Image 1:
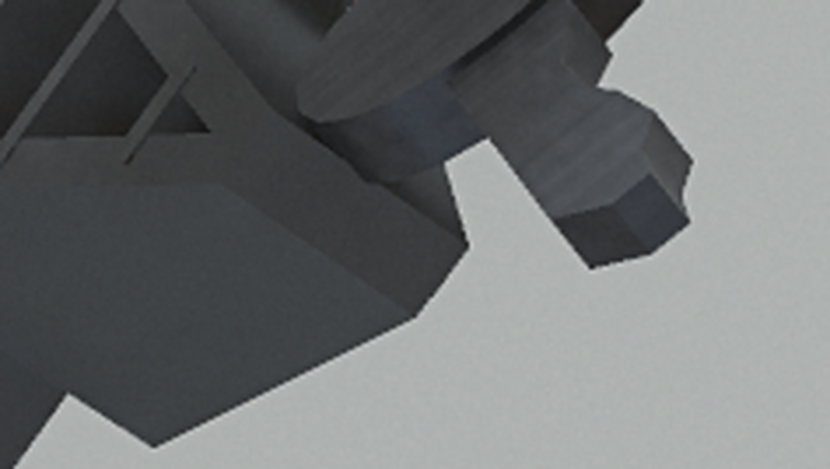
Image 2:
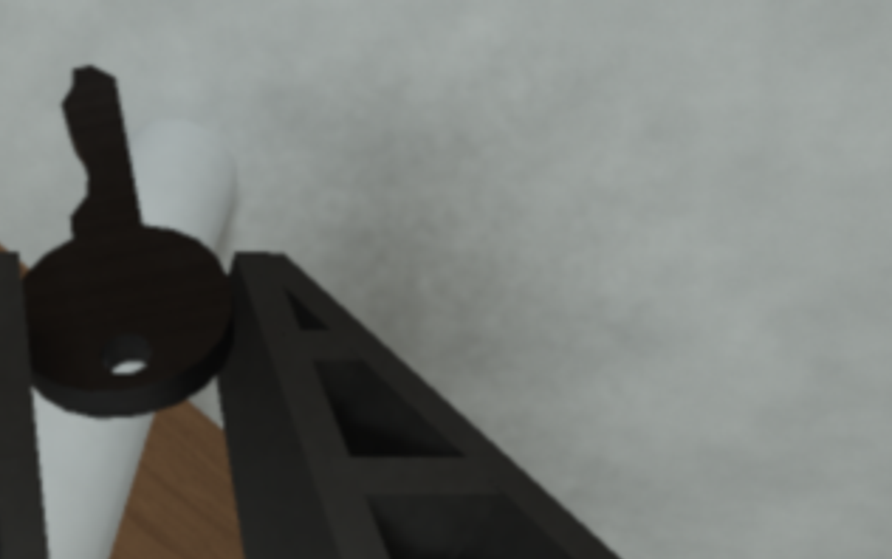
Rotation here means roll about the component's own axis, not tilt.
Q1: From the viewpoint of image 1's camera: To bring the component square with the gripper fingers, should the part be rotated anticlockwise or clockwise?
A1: Anticlockwise
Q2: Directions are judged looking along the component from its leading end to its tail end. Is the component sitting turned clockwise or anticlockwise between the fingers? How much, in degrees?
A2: 15° clockwise
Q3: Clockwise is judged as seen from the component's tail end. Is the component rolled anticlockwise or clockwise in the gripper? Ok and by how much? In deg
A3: 15° anticlockwise
